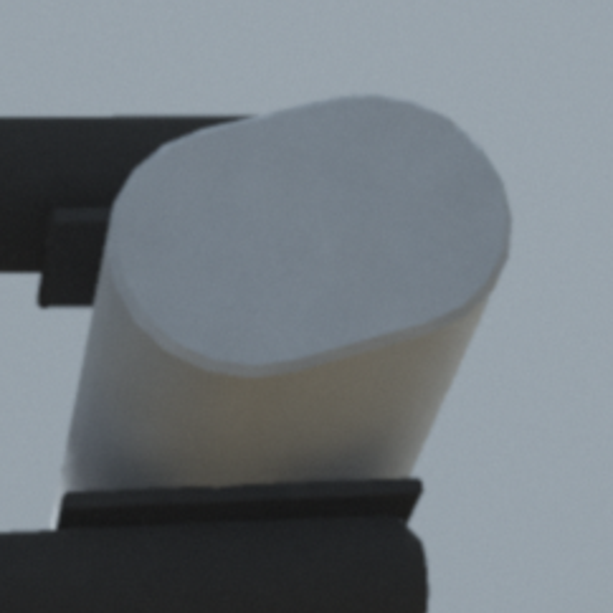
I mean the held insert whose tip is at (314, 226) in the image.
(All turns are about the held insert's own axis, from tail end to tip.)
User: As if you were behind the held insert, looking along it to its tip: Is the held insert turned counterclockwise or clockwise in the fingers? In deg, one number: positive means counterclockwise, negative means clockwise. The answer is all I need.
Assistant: -15

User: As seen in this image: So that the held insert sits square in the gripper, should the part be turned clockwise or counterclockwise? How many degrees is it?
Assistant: 15 deg clockwise

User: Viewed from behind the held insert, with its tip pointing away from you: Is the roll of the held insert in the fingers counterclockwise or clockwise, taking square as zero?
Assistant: Clockwise
